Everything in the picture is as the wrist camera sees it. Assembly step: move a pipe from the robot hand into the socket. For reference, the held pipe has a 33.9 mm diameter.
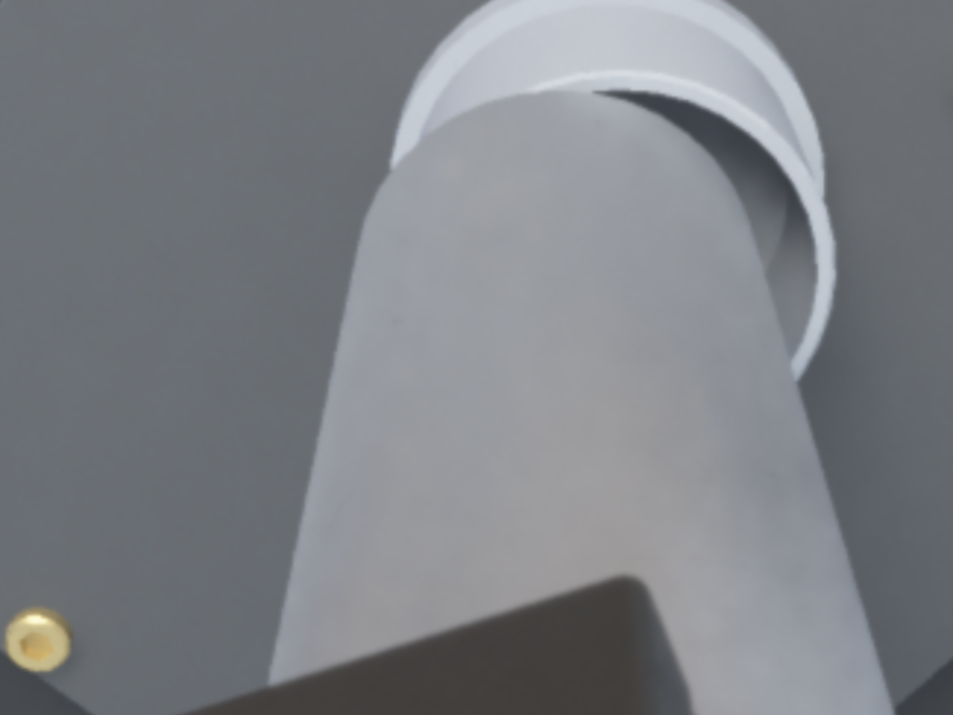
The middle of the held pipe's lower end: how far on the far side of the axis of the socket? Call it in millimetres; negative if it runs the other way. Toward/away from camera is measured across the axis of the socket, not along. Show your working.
Tip at (556, 281), socket at (616, 281)
Gap along the axis ≈ 1.3 mm
Pushed straight in, it lands at (556, 275)
Its miss has a component of 10.0 px closer to the camera
Scale that way ≈ 10.78 px/mm
Offset = 10.0 / 10.78 = 0.9 mm
Final answer: -0.9
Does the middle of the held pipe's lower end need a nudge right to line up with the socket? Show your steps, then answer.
Tip at (556, 281), socket at (616, 281)
Gap along the axis ≈ 1.3 mm
Pushed straight in, it lands at (556, 275)
Its miss has a component of 60.1 px left
Scale that way ≈ 11.76 px/mm
Offset = 60.1 / 11.76 = 5.1 mm
Final answer: Yes
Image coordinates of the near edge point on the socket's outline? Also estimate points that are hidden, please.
(603, 90)
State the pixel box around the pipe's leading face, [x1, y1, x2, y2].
[356, 90, 756, 458]
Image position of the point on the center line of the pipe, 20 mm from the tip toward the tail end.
(560, 387)
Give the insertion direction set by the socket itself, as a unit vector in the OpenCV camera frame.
[0.00, -0.37, 0.93]
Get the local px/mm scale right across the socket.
11.8
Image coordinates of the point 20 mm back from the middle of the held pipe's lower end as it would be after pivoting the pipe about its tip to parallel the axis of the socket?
(560, 387)
